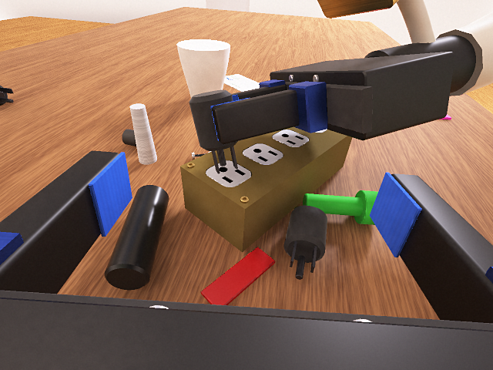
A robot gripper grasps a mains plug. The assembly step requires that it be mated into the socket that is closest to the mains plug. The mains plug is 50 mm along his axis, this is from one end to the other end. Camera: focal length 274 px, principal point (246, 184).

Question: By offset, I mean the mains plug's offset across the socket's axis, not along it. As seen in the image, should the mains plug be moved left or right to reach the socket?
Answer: Right
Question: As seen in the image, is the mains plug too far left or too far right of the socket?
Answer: Too far left
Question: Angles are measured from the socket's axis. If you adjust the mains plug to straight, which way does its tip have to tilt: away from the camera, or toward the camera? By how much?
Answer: Away from the camera, 14 degrees
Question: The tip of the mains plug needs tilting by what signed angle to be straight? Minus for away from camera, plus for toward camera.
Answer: -14°
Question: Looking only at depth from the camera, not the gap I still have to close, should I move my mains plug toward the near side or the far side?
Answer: Toward the far side.
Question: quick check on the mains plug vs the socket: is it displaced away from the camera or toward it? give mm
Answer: toward the camera, 2.4 mm
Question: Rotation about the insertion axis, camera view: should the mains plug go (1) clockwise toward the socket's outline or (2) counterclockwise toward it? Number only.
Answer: 2
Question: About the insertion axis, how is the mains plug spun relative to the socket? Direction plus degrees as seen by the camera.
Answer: CW 29°
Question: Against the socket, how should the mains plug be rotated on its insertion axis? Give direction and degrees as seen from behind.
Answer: Anticlockwise 29°
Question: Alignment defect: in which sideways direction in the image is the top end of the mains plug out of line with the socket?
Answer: Left
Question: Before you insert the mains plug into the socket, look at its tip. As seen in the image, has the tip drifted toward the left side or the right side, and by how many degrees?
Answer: The right side, 12 degrees
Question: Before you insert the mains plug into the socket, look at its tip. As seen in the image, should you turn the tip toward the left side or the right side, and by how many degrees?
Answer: The left side, 12 degrees
